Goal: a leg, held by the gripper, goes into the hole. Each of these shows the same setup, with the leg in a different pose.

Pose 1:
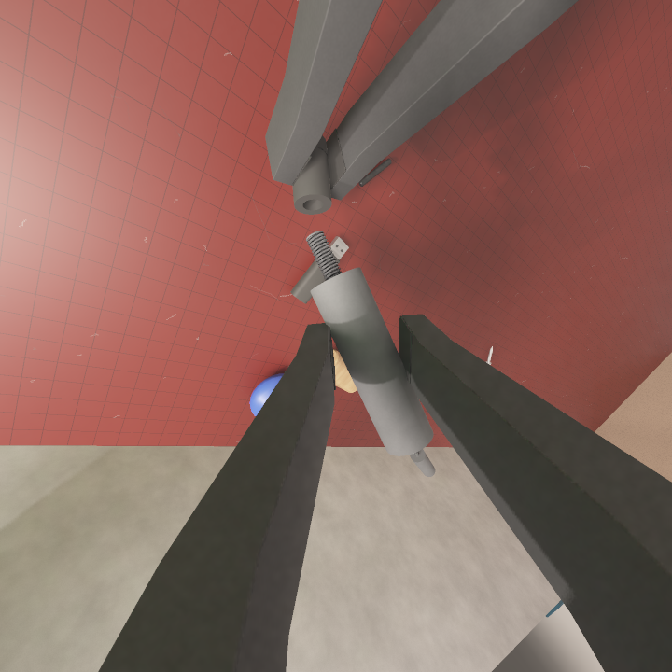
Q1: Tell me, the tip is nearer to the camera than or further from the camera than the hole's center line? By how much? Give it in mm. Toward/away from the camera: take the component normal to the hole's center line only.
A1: 11.8 mm nearer
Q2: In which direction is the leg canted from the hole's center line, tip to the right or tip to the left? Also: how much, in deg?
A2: 20 degrees left
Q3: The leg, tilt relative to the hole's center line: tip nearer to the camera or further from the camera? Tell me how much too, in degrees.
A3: 6 degrees nearer
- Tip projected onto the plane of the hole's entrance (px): (310, 189)

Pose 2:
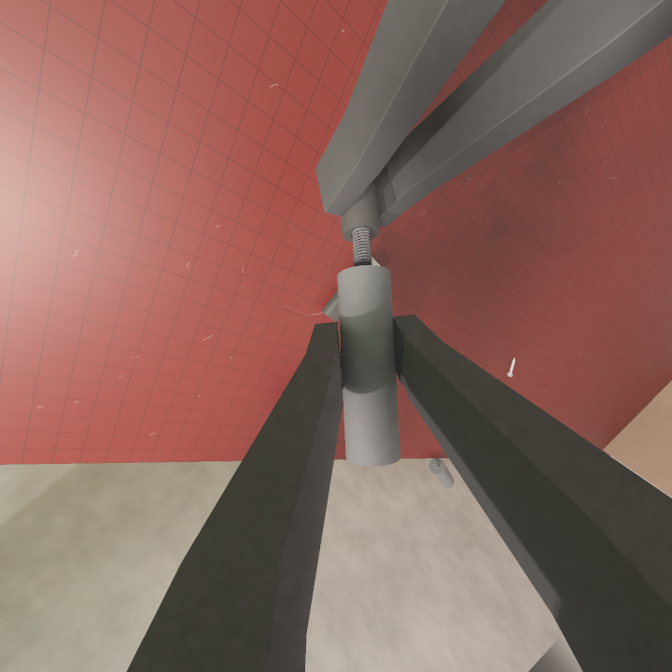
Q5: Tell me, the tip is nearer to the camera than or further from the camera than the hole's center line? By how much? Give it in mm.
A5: 4.3 mm nearer
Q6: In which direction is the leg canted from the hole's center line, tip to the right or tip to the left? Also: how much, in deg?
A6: 2 degrees right
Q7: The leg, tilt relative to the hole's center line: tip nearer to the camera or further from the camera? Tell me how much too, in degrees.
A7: 4 degrees further
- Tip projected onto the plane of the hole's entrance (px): (361, 230)

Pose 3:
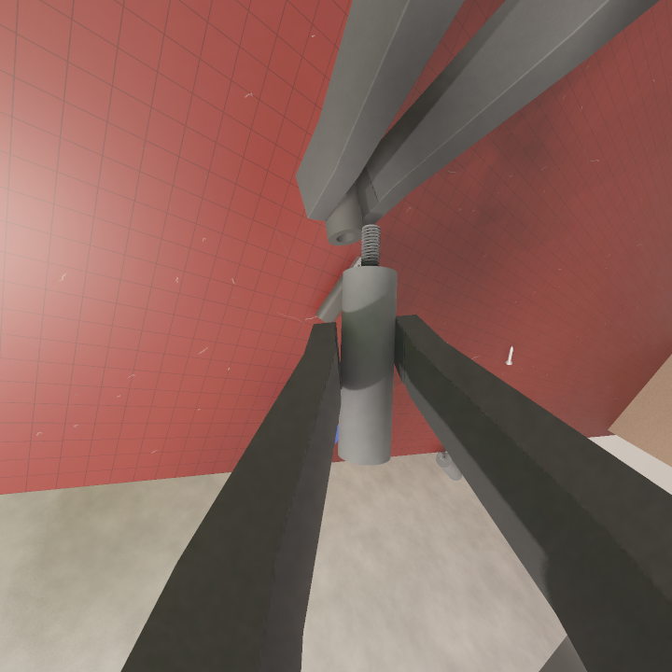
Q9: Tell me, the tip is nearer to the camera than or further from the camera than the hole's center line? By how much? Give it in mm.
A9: 6.2 mm nearer
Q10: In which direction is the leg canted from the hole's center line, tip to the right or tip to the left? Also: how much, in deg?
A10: 12 degrees right
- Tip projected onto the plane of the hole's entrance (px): (370, 226)

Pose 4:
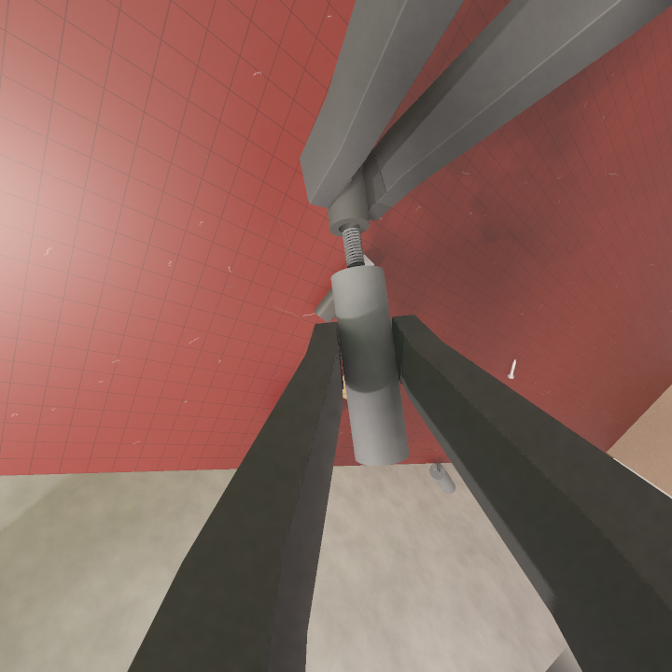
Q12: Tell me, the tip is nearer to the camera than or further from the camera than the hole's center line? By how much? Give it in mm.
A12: 3.1 mm further
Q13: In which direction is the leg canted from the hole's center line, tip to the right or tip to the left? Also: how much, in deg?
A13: 2 degrees left
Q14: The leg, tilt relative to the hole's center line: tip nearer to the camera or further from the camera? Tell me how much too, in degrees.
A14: 2 degrees further
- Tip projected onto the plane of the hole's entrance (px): (351, 231)

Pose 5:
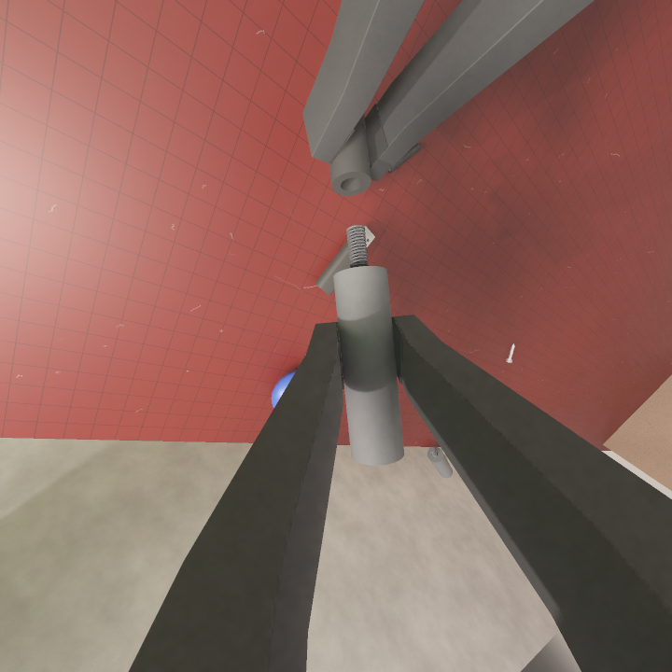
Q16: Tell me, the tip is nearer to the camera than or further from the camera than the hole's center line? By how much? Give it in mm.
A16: 0.0 mm
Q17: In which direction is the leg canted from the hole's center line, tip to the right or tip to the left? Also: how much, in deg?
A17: 0 degrees
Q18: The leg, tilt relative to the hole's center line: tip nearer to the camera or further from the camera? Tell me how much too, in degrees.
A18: 0 degrees
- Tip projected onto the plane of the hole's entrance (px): (351, 184)

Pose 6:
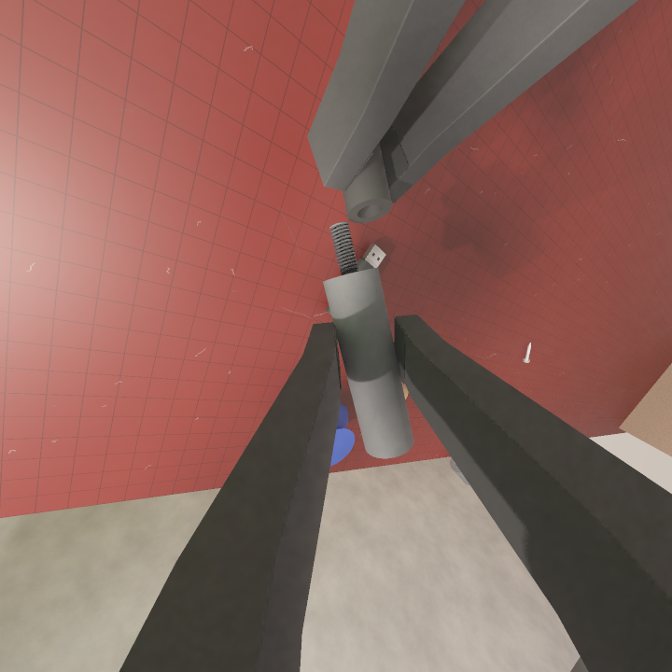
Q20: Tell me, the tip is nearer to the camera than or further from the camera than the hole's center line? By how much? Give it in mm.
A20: 2.4 mm further
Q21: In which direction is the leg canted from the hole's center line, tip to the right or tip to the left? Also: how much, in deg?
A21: 1 degree left
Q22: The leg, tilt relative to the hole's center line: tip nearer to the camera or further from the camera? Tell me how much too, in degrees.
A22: 12 degrees nearer
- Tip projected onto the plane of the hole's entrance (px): (338, 222)

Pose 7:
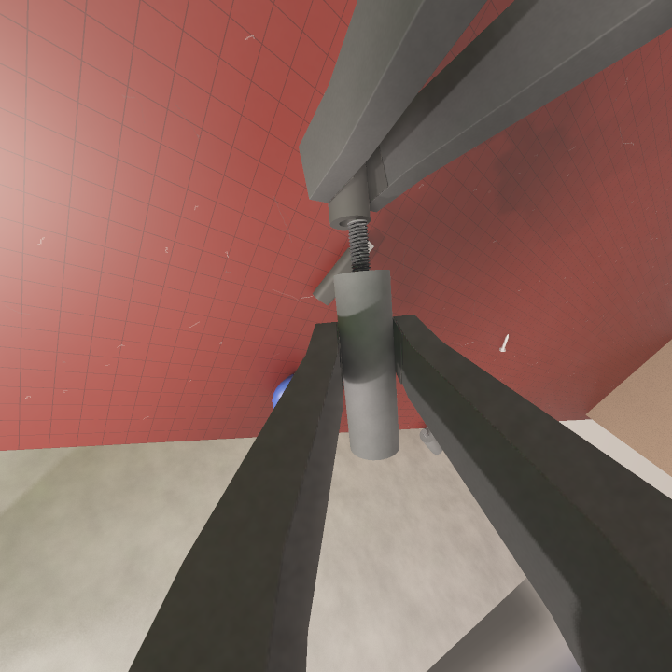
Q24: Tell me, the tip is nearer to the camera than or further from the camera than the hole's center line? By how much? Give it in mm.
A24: 7.1 mm nearer
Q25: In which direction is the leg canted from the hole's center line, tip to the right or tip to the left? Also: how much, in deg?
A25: 0 degrees
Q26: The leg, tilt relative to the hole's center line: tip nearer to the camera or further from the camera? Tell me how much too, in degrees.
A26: 4 degrees nearer
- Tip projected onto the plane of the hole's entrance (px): (356, 216)

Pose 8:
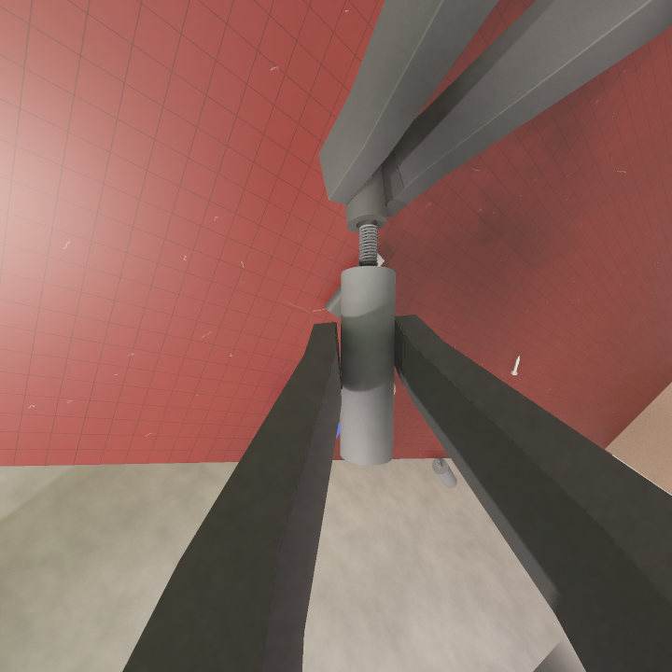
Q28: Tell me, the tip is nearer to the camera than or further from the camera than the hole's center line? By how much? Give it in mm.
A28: 1.3 mm nearer
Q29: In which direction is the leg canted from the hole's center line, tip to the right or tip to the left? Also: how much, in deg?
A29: 6 degrees right
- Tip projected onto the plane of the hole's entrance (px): (368, 222)
